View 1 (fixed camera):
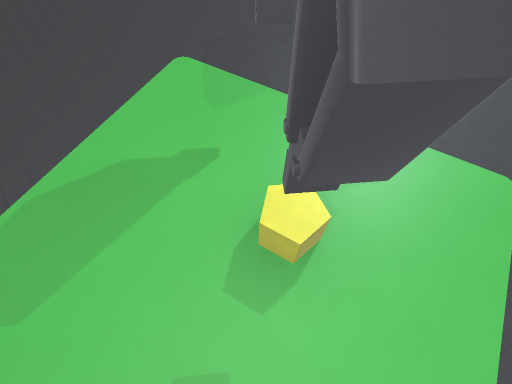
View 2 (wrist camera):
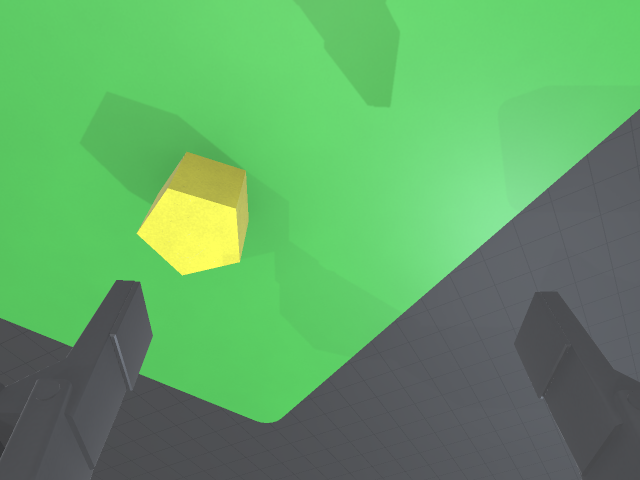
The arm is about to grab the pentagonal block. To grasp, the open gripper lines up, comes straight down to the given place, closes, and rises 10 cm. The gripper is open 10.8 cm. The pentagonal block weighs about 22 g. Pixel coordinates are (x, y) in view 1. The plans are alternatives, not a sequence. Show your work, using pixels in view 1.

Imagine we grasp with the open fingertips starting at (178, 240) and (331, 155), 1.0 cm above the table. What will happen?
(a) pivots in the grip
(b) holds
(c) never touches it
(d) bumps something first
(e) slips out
Way in: clear.
The fingers overlap it by 1.8 cm from their tips.
They meet a corner or a slope.
That's too steep for friction to hold.
Answer: e

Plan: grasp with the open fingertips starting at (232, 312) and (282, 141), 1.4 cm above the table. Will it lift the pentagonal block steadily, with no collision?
Way in: clear.
The fingers overlap it by 1.3 cm from their tips.
Width at the pads: 2.8 cm
Once gripped, the pads press on it about 20° from head-on.
Weight: about 22 g
Center of mass: (290, 221), 1.3 cm horizontally from the middle of where it's gripped
The pads can hold that.
Answer: Yes.

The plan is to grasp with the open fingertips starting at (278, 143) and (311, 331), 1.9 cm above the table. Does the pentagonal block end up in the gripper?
Way in: clear.
The fingers overlap it by 0.9 cm from their tips.
Width at the pads: 3.4 cm
Once gripped, the pads press on it head-on.
Weight: about 22 g
Center of mass: (290, 221), 0.0 cm horizontally from the middle of where it's gripped
The pads can hold that.
Answer: Yes.

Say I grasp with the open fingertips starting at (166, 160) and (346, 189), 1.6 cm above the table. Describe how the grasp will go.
Way in: clear.
The fingers overlap it by 1.1 cm from their tips.
They only catch its edge, so the first finger pushes it aside.
Answer: A finger catches its edge, and pushes it aside.

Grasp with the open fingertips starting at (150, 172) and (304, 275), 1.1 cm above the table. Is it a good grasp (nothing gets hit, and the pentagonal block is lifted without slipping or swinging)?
Way in: clear.
The fingers overlap it by 1.6 cm from their tips.
They only catch its edge, so the first finger pushes it aside.
Answer: No

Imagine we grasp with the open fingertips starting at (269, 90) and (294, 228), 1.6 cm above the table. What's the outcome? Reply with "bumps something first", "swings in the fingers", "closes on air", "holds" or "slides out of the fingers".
Way in: a finger hits the pentagonal block at (316, 217).
Answer: bumps something first
